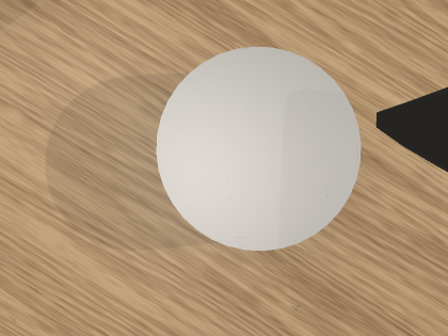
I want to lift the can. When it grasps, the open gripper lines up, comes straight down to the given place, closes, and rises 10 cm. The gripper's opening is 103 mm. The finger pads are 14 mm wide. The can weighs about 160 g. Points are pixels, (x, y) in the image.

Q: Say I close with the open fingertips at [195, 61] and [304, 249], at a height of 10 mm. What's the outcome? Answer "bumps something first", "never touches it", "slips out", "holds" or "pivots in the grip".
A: holds
